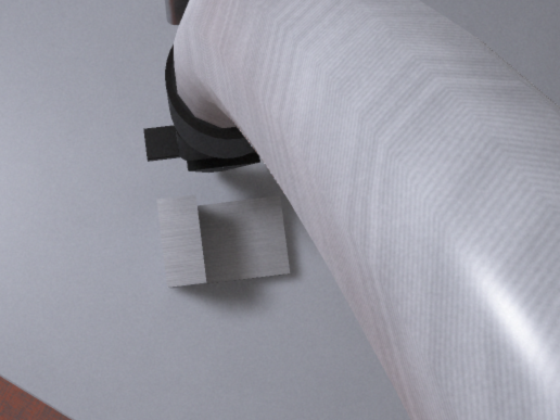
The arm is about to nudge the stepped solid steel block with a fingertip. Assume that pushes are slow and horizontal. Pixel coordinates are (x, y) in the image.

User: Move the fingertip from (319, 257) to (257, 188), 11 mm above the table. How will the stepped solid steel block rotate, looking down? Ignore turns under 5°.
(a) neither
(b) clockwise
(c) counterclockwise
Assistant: c
